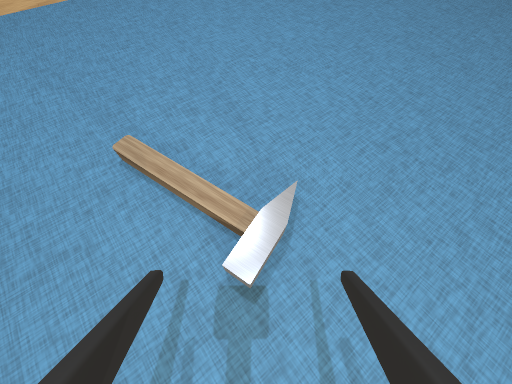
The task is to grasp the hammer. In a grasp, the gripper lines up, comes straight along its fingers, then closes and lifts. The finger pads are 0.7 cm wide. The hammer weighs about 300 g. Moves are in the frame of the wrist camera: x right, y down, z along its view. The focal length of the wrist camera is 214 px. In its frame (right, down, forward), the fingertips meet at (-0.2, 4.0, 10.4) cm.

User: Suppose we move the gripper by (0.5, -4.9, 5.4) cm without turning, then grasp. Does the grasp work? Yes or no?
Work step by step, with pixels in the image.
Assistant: Open fingertips: (202, 180) and (319, 181)
Their height above the table: 3.7 cm
Way in: clear.
Between the pads: nothing. They close 1.7 cm to the side of it.
Answer: No
